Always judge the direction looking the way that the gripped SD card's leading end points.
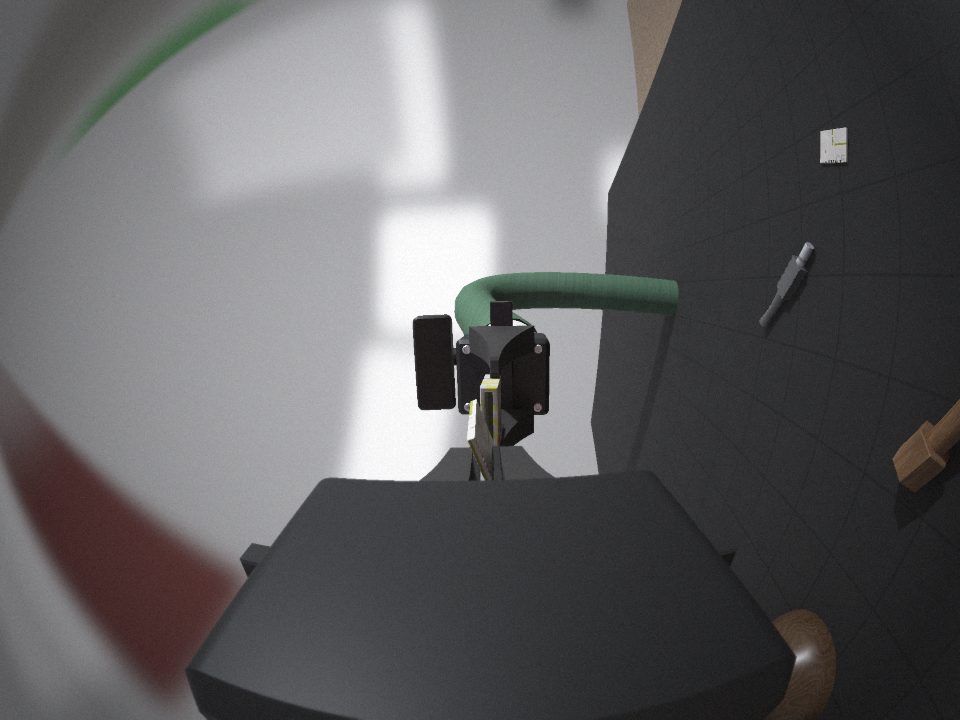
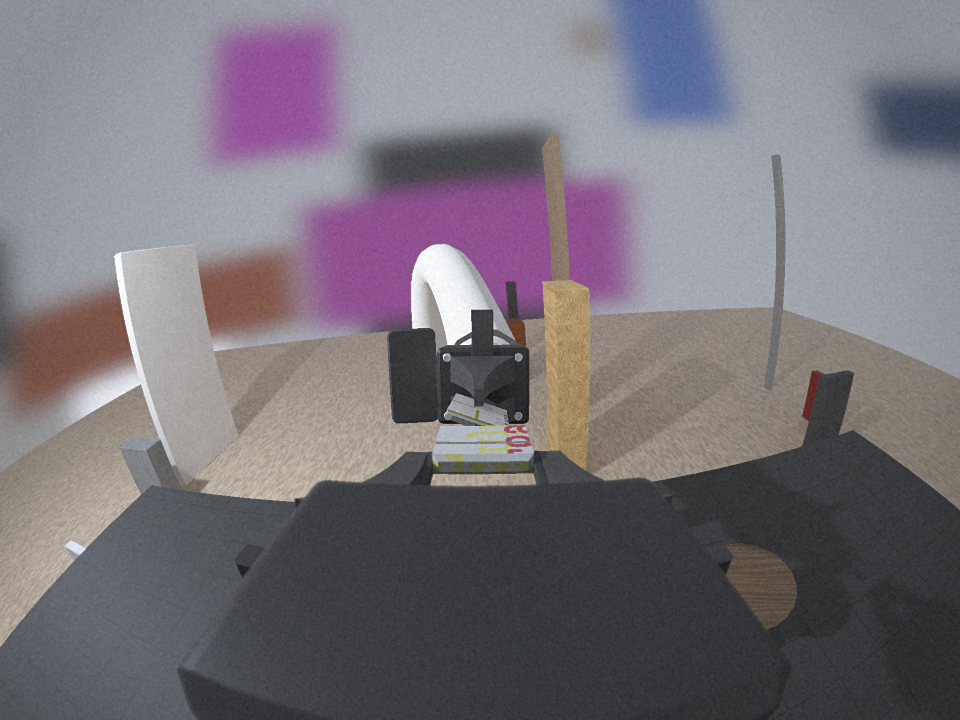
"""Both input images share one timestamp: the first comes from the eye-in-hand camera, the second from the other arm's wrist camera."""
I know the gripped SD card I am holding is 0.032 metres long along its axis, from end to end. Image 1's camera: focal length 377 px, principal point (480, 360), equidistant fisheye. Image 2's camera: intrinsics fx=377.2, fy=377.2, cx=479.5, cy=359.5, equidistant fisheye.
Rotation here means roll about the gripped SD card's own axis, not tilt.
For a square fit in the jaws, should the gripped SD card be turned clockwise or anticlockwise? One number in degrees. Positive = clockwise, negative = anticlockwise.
19.3
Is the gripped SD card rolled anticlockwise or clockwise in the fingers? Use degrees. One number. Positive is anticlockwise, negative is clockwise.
19.3
